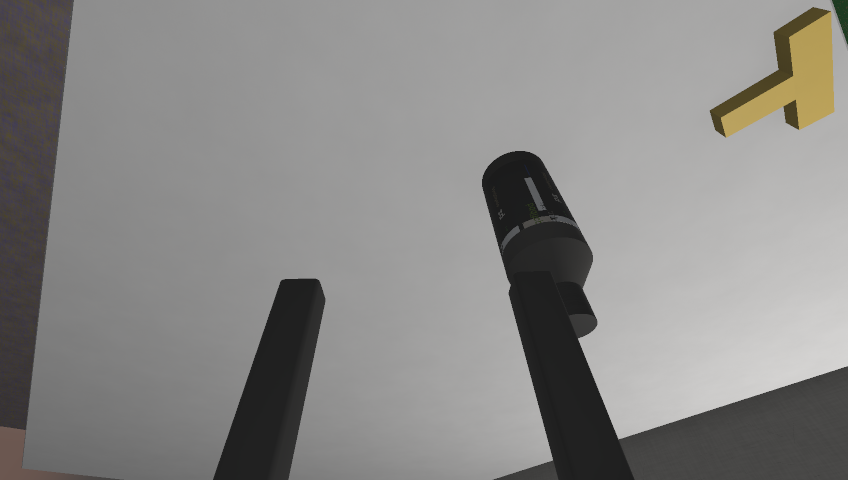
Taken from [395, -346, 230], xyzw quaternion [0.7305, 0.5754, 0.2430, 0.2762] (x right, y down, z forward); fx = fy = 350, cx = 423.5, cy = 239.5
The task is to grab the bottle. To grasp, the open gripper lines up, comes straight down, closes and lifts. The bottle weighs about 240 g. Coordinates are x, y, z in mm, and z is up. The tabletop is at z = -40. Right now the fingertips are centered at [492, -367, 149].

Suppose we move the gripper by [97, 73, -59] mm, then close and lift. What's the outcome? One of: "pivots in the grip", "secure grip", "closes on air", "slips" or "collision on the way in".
secure grip
